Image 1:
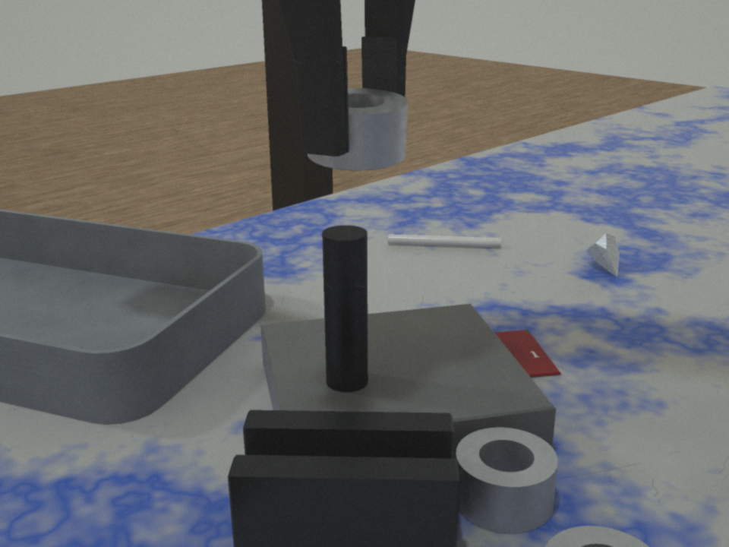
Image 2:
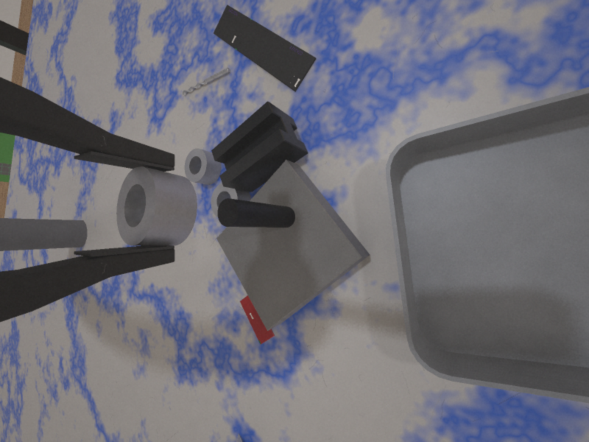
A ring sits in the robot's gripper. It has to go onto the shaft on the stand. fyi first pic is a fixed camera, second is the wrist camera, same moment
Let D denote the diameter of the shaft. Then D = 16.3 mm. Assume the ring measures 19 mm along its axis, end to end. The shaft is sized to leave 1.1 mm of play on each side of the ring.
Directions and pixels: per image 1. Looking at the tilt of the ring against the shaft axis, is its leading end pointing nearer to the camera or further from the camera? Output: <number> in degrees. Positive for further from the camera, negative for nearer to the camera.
4.0

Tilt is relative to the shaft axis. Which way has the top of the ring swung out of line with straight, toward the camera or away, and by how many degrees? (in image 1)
Toward the camera, 4.0°

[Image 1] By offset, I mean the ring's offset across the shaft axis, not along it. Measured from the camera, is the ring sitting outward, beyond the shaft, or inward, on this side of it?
Inward

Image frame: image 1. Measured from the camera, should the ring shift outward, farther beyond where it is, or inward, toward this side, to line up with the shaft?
Outward

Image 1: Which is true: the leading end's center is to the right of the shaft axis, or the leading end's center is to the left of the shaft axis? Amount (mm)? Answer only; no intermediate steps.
4.6 mm right

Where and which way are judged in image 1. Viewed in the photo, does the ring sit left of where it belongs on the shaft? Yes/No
No
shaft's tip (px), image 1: (344, 232)
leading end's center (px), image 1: (356, 154)
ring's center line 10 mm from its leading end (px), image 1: (356, 126)
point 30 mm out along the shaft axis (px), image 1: (343, 150)
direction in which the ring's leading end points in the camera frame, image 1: [-0.01, 0.89, 0.45]
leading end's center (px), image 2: (175, 210)
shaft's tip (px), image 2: (227, 212)
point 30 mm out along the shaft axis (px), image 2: (180, 208)
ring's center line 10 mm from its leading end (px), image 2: (155, 208)
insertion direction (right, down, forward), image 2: [0.52, 0.03, 0.85]
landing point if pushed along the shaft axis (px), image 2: (221, 213)
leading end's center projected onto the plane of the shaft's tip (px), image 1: (357, 234)

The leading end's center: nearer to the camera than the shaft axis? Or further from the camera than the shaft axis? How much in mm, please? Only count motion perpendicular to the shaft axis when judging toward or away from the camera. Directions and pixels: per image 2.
4.8 mm further

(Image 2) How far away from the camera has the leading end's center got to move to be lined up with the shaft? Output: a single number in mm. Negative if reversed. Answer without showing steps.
-4.8
